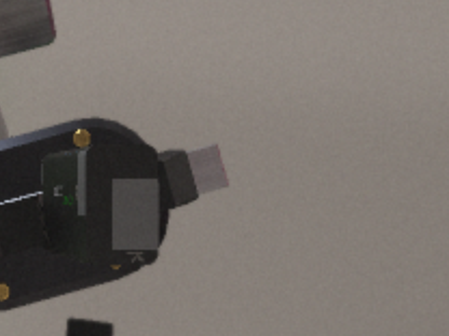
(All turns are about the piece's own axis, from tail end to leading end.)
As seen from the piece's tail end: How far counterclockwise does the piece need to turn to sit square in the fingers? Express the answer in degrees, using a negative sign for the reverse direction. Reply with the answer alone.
-15
